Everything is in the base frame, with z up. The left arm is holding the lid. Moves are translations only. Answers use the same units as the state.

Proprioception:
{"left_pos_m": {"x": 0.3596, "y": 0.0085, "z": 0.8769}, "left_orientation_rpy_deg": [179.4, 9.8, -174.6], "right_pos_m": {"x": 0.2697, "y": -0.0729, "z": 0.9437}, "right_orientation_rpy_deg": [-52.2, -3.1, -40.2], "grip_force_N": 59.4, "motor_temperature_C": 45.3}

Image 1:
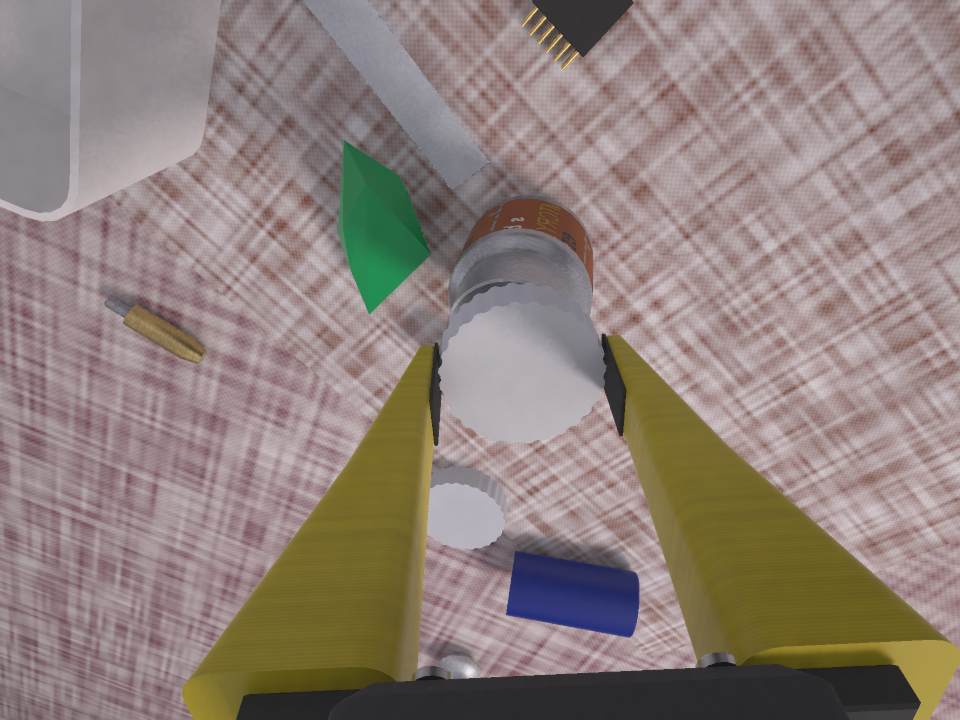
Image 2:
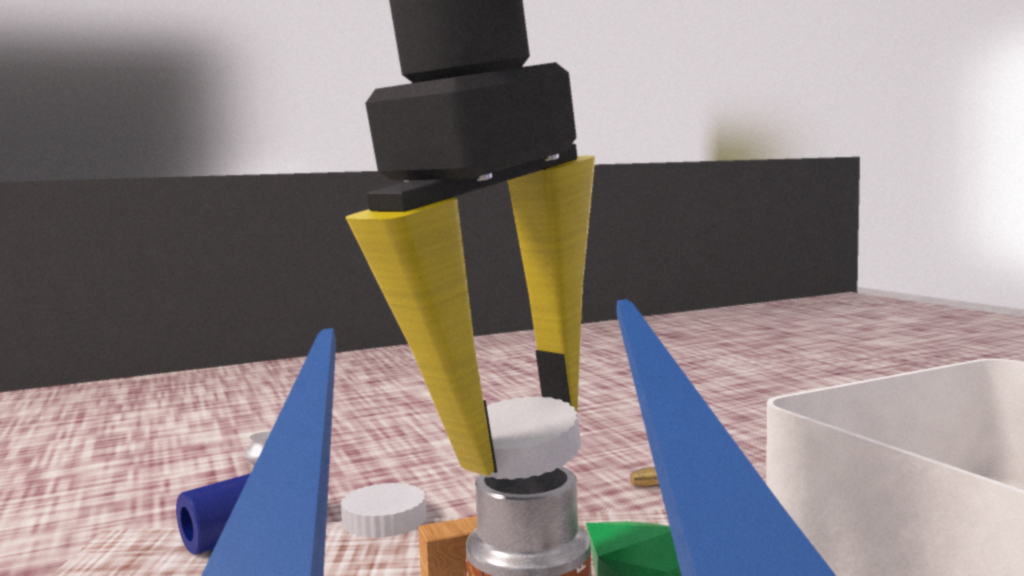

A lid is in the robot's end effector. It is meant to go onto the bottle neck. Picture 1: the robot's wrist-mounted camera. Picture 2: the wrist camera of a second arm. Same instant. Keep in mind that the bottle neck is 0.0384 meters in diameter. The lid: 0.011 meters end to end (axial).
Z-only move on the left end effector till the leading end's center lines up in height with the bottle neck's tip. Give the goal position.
{"x": 0.3596, "y": 0.0085, "z": 0.8639}
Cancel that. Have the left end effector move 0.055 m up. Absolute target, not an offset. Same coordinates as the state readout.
{"x": 0.3596, "y": 0.0085, "z": 0.9319}
